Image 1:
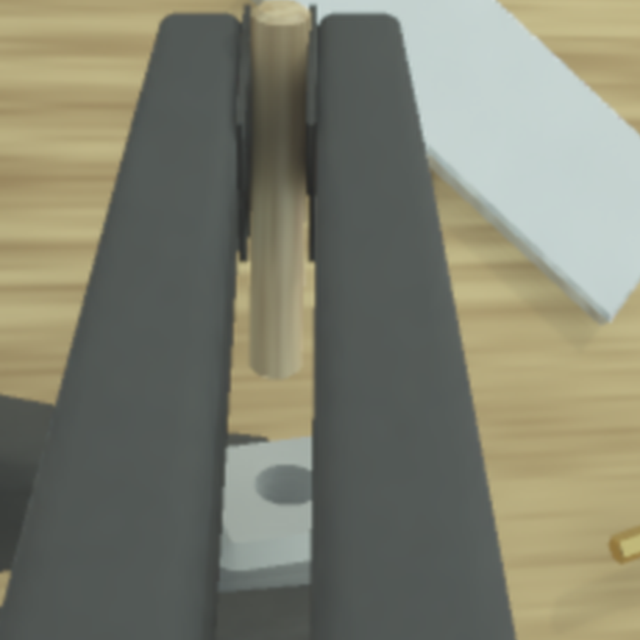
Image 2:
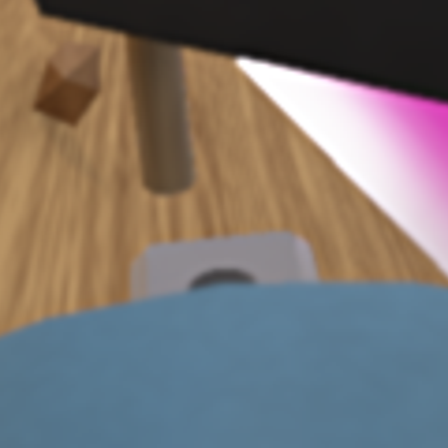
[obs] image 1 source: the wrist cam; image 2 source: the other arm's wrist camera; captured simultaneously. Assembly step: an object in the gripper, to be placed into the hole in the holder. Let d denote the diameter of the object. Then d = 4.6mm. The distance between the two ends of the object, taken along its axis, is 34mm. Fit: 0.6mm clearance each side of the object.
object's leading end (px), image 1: [275, 368]
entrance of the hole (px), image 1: [287, 484]
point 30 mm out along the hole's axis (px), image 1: [305, 179]
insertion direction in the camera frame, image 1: [-0.06, 0.93, 0.37]
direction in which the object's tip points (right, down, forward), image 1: [-0.02, 0.92, 0.39]
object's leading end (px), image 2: [169, 185]
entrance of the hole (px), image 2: [222, 288]
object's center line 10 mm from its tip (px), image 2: [156, 72]
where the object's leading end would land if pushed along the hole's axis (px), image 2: [182, 296]
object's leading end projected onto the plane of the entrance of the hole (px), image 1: [270, 462]

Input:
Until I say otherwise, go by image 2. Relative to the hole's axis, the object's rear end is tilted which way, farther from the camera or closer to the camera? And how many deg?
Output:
2.0° closer

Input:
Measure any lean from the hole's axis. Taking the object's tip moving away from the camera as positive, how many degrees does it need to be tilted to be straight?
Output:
-2.0°

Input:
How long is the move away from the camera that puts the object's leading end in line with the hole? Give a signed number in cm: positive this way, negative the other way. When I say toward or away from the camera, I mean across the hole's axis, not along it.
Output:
0.05

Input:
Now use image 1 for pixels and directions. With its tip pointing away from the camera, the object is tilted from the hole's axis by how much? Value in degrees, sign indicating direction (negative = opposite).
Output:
1.0

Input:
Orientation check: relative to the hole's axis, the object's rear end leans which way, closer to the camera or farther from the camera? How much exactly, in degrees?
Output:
1.0° closer
